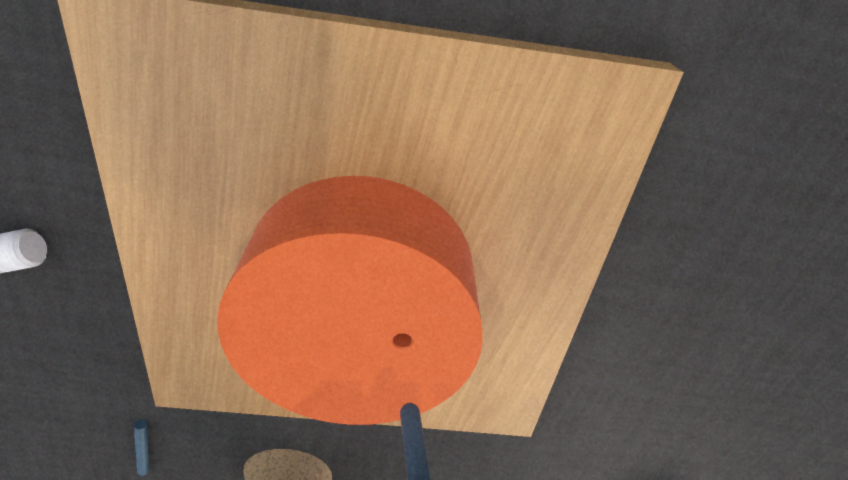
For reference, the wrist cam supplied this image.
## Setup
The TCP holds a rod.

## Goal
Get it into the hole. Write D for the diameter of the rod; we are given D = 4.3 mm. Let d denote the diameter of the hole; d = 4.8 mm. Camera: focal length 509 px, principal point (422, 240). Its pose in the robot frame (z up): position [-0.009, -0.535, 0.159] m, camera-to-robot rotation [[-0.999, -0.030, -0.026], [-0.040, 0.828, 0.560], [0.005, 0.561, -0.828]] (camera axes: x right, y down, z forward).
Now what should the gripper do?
Swing the rod's rear end 7.7° left, pivoting on its tip. Shift the rod 1.8 mm left and 1.4 mm closer to the camera. Then guide it straight in.
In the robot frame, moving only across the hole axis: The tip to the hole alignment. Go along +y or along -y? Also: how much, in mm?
-y, 1.4 mm
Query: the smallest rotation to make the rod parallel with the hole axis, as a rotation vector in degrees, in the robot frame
[1, 8, 0]
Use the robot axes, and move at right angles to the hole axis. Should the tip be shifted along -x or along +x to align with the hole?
+x
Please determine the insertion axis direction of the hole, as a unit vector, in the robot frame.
[0.00, 0.00, -1.00]
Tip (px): (408, 404)
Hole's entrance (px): (402, 341)
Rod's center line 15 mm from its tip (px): (417, 469)
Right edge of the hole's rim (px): (412, 341)
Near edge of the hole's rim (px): (402, 334)
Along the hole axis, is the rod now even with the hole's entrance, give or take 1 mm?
No
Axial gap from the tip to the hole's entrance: 17.4 mm
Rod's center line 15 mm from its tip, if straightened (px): (407, 469)
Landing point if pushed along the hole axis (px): (410, 345)
